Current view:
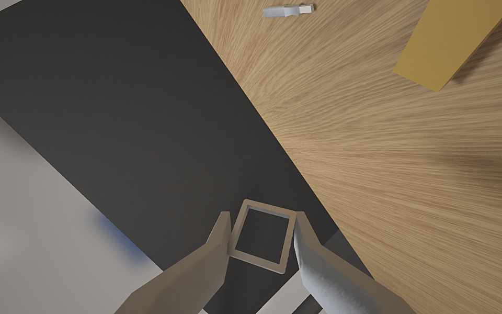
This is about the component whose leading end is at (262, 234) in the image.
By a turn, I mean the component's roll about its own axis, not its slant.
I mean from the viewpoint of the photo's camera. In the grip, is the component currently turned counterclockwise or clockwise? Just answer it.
Clockwise

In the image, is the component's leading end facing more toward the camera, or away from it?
Away
